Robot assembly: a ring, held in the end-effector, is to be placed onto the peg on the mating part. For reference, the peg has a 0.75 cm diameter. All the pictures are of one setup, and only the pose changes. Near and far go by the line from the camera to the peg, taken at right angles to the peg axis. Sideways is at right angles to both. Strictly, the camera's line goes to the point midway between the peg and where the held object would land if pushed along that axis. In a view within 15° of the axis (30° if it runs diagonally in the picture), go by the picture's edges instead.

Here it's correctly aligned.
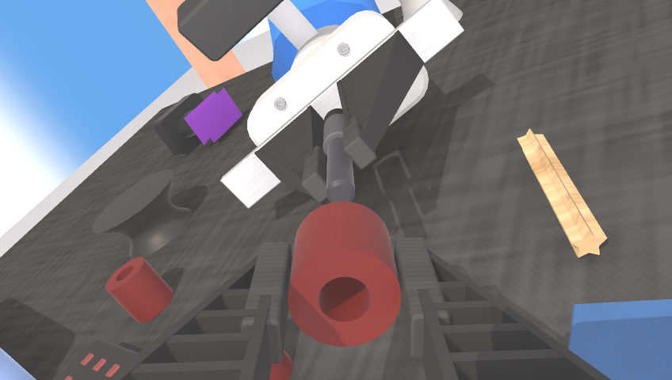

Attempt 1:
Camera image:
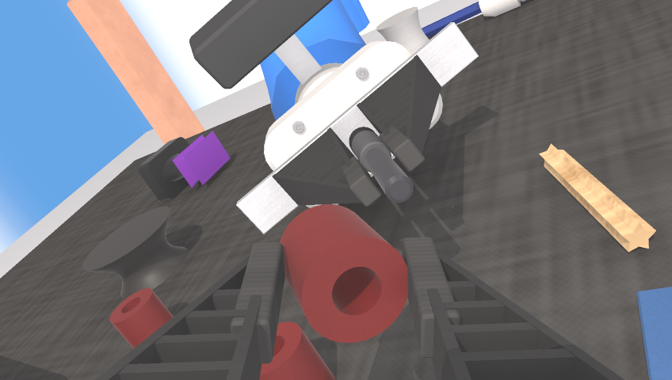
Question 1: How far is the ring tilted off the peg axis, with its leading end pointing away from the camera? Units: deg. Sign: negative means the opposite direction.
-5

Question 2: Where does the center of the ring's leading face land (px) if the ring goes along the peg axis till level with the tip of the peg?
[317, 212]

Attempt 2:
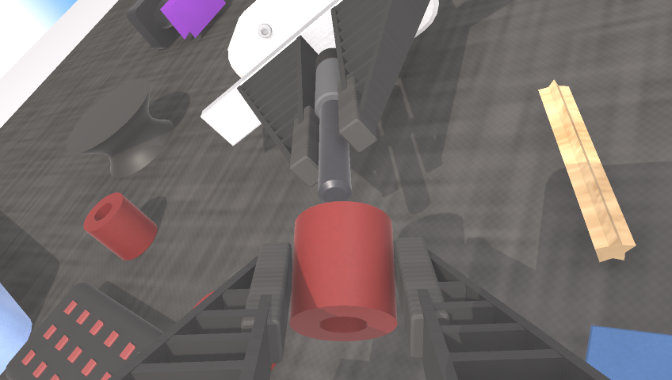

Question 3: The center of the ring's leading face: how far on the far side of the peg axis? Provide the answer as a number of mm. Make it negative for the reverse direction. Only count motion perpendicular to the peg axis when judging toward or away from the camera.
0

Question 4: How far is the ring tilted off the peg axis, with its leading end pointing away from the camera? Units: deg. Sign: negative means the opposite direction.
-22

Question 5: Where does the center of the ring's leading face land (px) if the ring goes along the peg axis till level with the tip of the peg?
[342, 196]

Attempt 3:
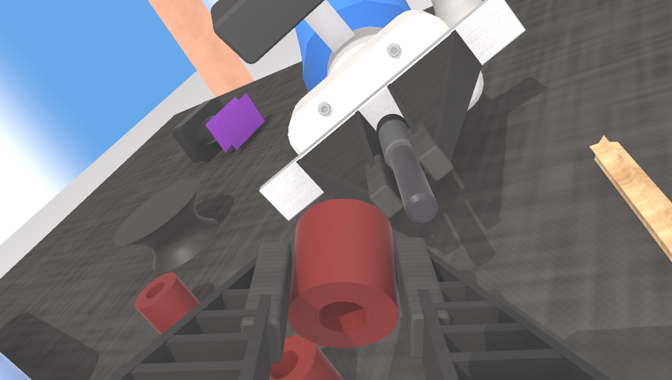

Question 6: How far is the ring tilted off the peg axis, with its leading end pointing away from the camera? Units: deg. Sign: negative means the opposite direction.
-20

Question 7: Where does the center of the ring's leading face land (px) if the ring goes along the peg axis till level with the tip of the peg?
[343, 210]

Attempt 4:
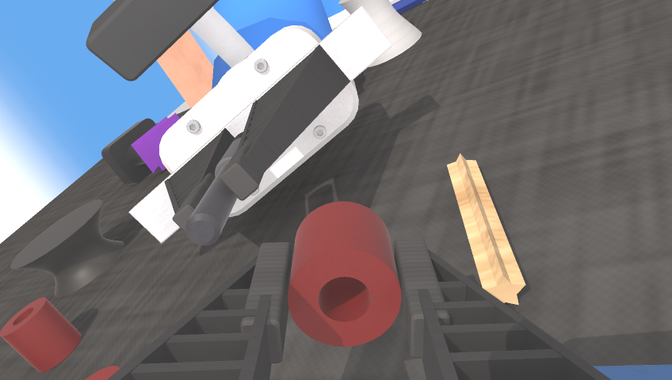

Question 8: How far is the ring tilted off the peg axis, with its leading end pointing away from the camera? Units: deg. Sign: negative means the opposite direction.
-3

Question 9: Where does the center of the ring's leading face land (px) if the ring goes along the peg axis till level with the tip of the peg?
[342, 241]

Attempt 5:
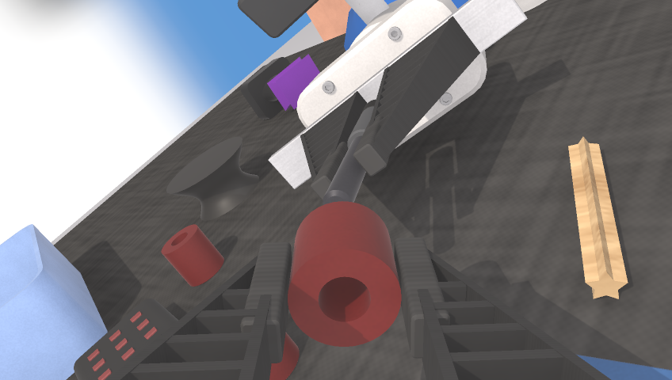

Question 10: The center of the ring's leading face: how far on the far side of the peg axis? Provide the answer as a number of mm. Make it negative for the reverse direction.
-4

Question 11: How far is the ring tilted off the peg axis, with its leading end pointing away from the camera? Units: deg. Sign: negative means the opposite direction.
9

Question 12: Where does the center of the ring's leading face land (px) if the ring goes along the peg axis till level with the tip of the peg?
[360, 198]

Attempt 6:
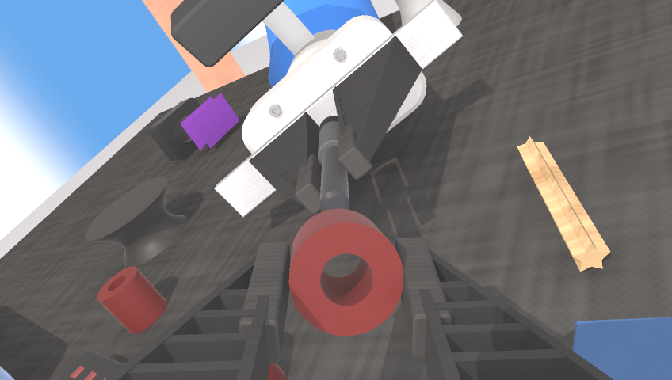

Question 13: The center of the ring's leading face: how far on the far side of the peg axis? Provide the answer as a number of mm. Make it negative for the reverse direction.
1

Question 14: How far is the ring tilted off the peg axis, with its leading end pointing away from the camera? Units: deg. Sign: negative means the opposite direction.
17

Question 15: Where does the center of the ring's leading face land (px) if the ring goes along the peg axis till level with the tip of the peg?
[337, 211]

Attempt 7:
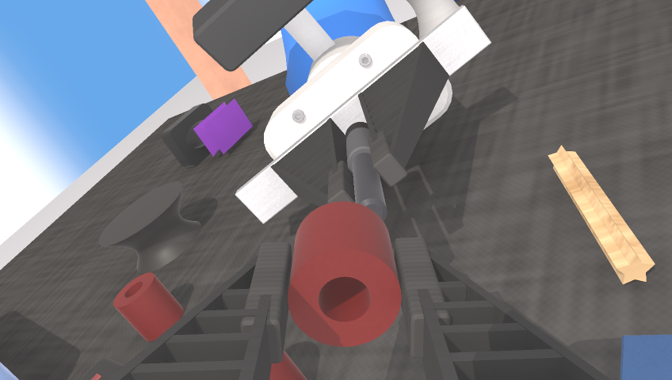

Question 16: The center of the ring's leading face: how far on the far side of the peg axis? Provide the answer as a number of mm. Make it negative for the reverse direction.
-1

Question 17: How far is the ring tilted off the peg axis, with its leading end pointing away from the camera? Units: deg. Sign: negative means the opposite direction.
-1

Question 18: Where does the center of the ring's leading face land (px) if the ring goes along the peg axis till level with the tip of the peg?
[341, 211]
